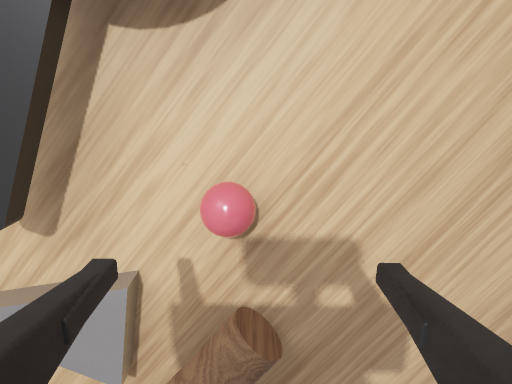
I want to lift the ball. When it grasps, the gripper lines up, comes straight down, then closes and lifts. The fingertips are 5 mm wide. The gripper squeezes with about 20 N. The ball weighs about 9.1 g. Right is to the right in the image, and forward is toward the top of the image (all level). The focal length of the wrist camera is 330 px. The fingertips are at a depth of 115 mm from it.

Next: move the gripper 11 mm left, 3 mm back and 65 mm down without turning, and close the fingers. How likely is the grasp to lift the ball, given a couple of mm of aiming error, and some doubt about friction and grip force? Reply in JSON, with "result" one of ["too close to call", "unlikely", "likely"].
{"result": "too close to call"}

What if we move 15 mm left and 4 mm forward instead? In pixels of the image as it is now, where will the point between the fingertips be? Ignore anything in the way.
[205, 261]

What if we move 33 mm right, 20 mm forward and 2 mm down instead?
[344, 214]

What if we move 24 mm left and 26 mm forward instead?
[174, 199]

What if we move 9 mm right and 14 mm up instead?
[275, 293]

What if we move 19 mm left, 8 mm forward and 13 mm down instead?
[197, 234]

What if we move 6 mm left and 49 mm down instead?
[237, 220]

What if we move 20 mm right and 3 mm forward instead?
[305, 263]
